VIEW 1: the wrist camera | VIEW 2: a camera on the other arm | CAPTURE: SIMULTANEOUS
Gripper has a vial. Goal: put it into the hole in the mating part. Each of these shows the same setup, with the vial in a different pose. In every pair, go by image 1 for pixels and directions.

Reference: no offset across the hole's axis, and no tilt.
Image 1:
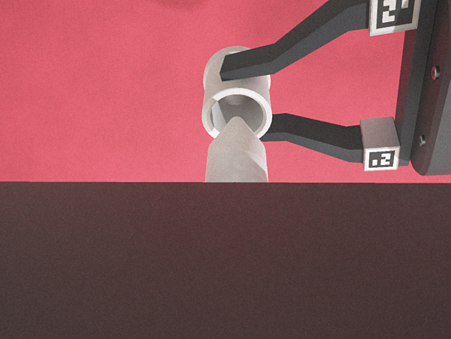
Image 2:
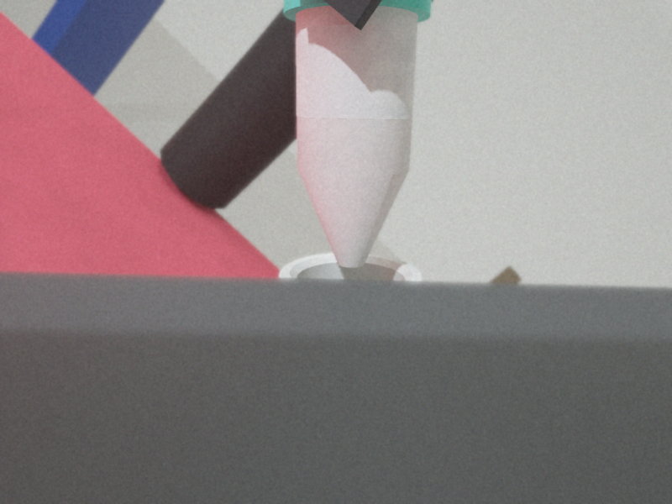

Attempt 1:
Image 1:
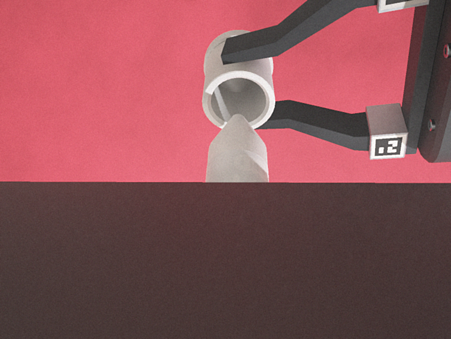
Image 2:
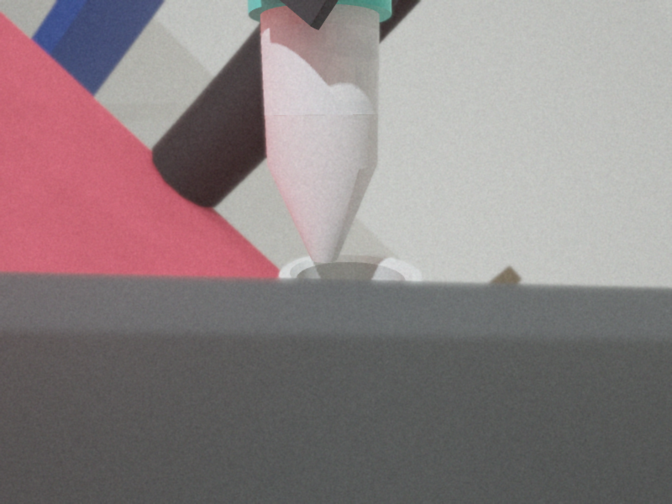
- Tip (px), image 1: (238, 119)
